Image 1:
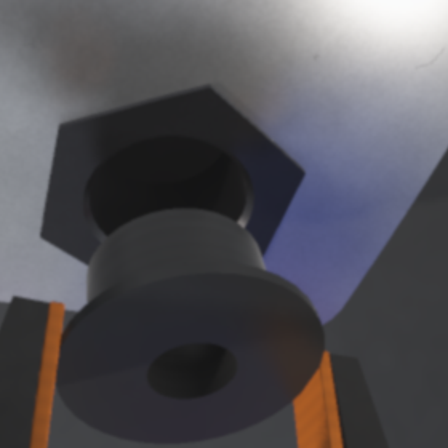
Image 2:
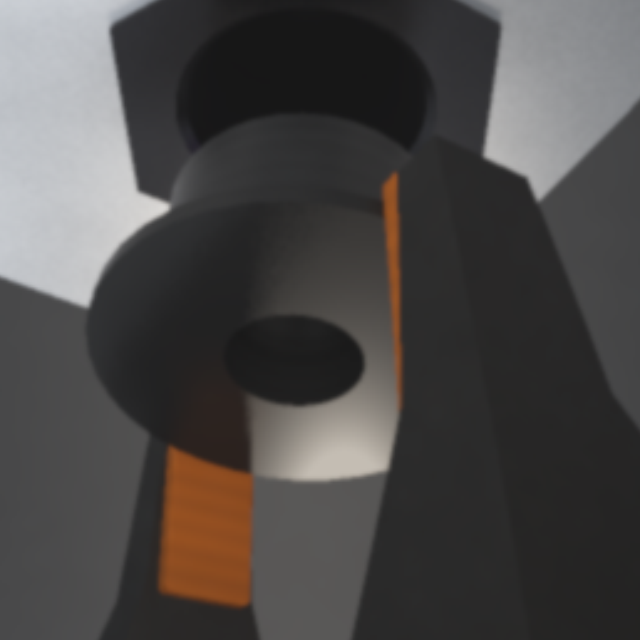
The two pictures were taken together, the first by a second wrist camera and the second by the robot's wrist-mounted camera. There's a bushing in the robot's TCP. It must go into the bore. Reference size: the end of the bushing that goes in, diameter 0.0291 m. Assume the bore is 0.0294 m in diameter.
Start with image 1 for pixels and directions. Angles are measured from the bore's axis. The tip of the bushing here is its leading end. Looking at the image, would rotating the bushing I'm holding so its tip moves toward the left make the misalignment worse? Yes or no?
Yes

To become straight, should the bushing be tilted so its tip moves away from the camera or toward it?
It should be tilted so its tip moves toward the camera.

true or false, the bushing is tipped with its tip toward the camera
false

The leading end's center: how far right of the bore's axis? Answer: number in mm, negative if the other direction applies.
0
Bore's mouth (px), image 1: [168, 205]
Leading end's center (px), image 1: [175, 278]
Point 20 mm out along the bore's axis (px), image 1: [176, 286]
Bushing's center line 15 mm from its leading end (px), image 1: [188, 349]
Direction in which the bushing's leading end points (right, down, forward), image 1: [-0.12, -0.70, 0.70]
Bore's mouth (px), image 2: [306, 114]
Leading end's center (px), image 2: [304, 224]
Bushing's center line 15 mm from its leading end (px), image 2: [296, 328]
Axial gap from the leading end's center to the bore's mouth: 18 mm
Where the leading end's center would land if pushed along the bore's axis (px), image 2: [306, 115]
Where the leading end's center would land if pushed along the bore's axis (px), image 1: [168, 205]
